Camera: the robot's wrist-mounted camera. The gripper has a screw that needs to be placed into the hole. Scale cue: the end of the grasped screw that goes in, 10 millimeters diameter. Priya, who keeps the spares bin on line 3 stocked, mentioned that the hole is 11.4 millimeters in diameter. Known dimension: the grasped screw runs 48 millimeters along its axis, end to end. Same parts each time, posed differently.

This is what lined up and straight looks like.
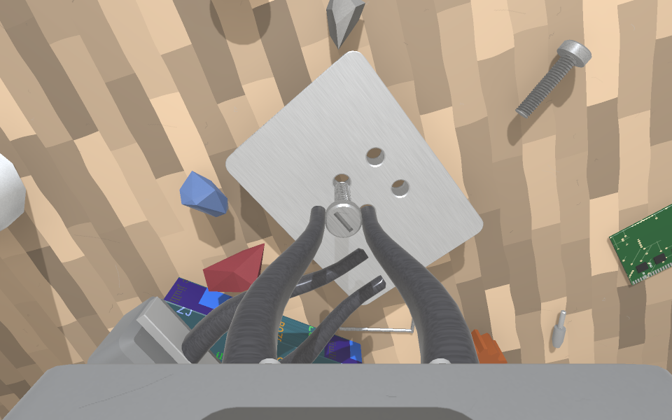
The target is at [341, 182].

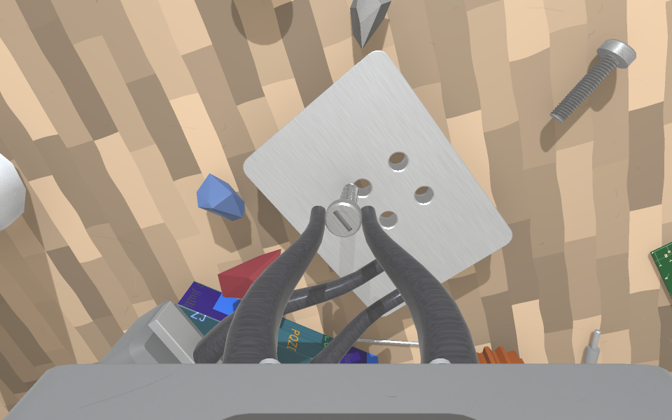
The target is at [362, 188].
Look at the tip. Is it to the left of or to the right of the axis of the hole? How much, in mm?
Left, 7.2 mm
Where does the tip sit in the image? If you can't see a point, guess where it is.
[350, 190]
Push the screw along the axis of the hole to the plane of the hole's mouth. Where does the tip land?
[350, 190]

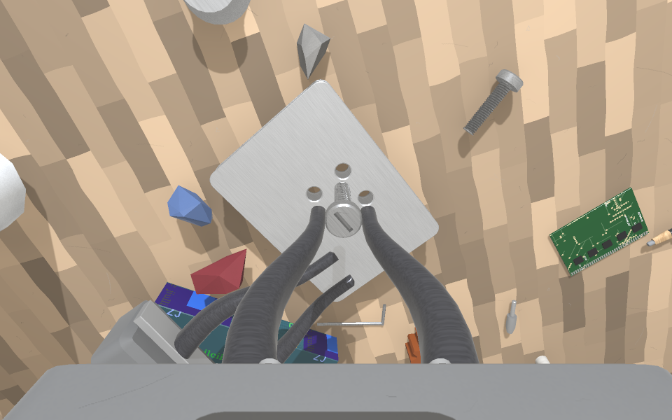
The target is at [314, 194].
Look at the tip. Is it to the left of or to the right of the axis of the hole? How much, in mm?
Right, 19.0 mm
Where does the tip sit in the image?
[342, 188]
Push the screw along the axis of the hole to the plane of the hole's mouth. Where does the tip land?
[338, 170]

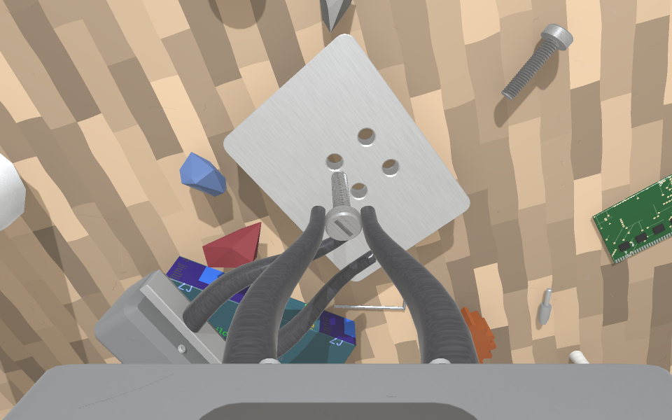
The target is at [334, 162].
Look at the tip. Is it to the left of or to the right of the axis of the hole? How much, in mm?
Right, 2.8 mm
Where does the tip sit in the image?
[339, 177]
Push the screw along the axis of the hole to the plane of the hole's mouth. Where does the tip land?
[338, 163]
